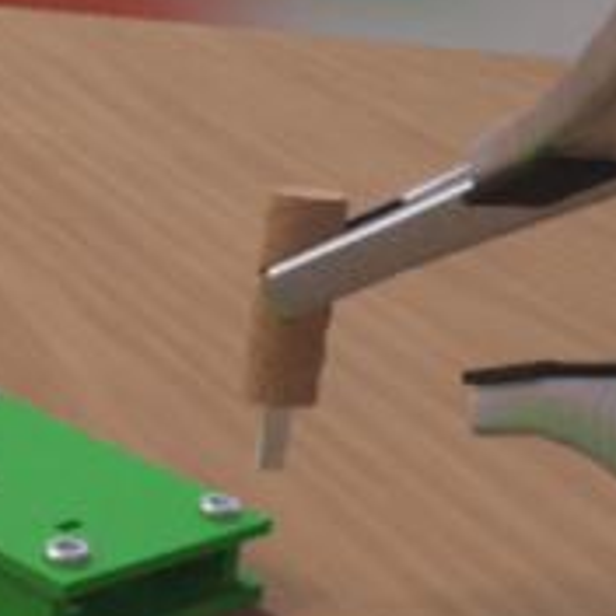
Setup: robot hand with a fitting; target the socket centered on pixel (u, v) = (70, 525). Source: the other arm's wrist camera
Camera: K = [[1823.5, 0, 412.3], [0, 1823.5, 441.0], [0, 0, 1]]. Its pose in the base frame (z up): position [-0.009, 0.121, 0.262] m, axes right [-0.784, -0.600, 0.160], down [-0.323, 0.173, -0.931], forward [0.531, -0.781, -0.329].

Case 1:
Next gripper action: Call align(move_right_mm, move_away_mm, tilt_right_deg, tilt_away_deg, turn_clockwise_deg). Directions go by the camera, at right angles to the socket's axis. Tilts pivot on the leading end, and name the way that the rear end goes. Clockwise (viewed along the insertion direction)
align(-25.6, -6.8, 0, -1, -31)

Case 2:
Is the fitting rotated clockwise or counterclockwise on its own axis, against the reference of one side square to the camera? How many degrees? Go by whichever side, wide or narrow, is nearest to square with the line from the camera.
Can't tell exactly from this view: somewhere between 11° counterclockwise and 72° counterclockwise. A closer look or another angle would help.

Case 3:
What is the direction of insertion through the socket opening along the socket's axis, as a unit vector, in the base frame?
[0.00, 0.00, -1.00]

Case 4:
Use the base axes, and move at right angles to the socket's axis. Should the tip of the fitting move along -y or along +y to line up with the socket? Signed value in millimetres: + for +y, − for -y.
22.2

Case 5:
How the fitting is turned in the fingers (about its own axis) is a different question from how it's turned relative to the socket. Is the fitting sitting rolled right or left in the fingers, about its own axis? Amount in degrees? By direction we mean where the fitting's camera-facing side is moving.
Can't tell exactly from this view: somewhere between 10° right and 70° right. A closer look or another angle would help.

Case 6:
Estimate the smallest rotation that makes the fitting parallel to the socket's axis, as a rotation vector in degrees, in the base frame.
[-1, -1, 0]

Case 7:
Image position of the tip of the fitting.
(268, 468)

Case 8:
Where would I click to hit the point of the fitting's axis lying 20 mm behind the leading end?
(289, 329)

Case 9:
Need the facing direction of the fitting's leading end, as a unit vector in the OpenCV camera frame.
[-0.16, 0.94, 0.31]

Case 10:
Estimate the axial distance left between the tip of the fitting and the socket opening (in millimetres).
9.0

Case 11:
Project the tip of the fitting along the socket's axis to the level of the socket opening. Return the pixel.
(260, 528)

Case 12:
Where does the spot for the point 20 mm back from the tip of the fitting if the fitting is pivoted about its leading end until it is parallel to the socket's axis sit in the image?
(288, 330)

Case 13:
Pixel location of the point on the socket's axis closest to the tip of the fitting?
(77, 463)
